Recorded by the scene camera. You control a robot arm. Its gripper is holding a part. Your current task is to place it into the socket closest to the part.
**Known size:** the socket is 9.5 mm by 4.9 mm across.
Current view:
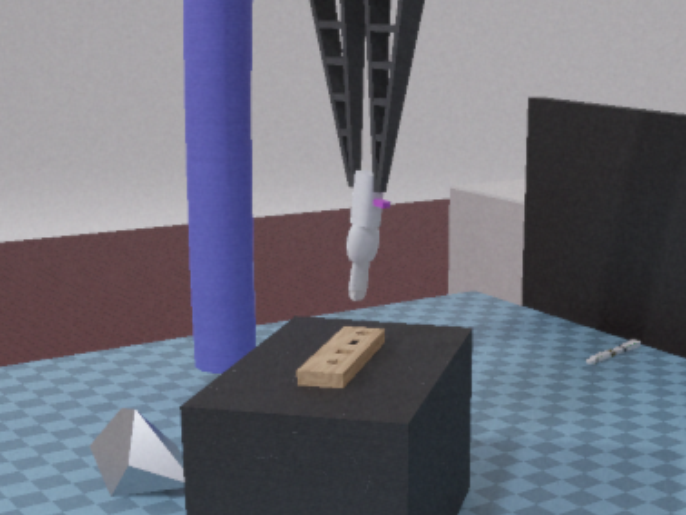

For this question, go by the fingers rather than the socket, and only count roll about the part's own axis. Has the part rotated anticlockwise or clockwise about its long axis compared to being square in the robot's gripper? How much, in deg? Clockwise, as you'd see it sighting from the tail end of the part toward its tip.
Hard to tell from this view: somewhere between 12 degrees clockwise and 41 degrees anticlockwise. I'd look again from closer, or from another side.
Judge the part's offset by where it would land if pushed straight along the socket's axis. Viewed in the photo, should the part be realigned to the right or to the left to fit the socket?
Left
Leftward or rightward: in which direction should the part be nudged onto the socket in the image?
Leftward
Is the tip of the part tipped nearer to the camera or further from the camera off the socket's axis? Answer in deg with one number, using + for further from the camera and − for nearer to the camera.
2
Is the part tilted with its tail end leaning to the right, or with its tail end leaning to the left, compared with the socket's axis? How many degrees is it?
right, 6 degrees
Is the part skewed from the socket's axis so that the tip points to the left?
yes
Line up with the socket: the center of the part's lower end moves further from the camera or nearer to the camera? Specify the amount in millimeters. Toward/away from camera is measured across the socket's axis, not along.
Hard to tell from this view: probably between 11.0 mm nearer and 5.0 mm further. A closer look or another angle would help.
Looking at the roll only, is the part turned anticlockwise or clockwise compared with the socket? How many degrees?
Can't tell exactly from this view: probably between 51 degrees clockwise and 2 degrees anticlockwise. I'd look again from closer, or from another side.
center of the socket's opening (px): (354, 342)
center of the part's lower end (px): (356, 299)
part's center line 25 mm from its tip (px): (361, 256)
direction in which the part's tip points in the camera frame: [-0.15, 0.94, 0.30]
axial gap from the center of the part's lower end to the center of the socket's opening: 24.1 mm
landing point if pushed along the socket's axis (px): (357, 340)
